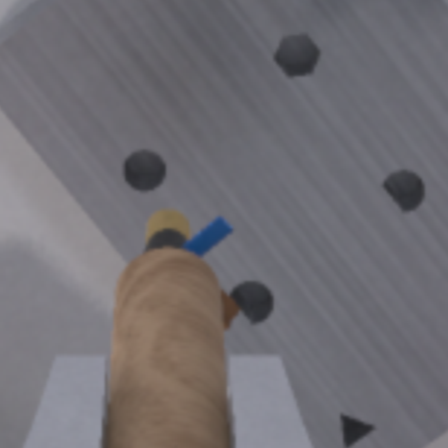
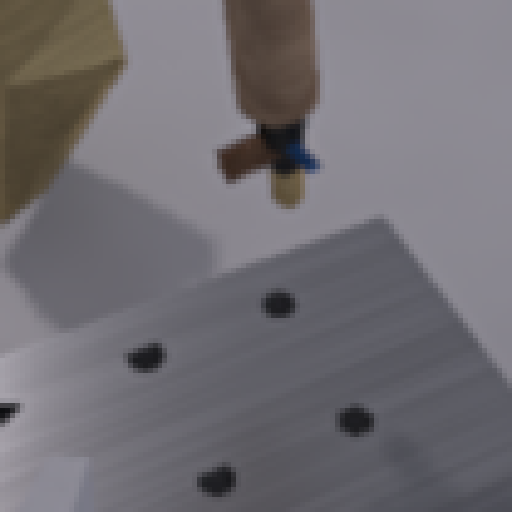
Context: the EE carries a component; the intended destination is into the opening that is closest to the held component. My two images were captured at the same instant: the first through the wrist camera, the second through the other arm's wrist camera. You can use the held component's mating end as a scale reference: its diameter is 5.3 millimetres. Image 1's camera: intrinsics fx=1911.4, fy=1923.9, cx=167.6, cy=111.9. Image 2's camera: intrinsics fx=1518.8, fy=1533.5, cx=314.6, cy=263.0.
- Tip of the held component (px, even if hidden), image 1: (168, 223)
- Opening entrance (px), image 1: (144, 170)
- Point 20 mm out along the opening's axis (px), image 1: (140, 214)
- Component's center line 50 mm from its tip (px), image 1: (168, 427)
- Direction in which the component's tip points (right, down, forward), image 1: [0.00, -0.34, 0.94]
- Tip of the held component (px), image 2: (289, 200)
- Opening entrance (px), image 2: (279, 304)
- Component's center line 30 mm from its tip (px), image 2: (272, 45)
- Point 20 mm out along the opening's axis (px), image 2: (281, 222)
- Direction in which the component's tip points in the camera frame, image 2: [0.06, 0.67, 0.74]
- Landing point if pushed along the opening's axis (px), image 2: (285, 323)
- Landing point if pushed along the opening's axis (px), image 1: (171, 158)
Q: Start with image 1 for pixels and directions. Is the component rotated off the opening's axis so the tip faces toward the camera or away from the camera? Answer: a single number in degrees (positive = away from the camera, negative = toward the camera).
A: -6
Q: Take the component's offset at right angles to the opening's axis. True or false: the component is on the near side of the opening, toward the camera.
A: True
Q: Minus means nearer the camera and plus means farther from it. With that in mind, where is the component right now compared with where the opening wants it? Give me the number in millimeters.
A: -2 mm
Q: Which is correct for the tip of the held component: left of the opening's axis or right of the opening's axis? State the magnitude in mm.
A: Right, 4 mm
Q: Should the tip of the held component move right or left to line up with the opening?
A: Left
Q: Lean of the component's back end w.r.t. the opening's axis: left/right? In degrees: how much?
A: Right, 1 deg
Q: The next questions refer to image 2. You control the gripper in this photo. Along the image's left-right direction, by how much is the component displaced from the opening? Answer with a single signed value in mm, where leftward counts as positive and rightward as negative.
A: -1 mm
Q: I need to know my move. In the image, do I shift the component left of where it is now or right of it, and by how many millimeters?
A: Left of it, 1 mm
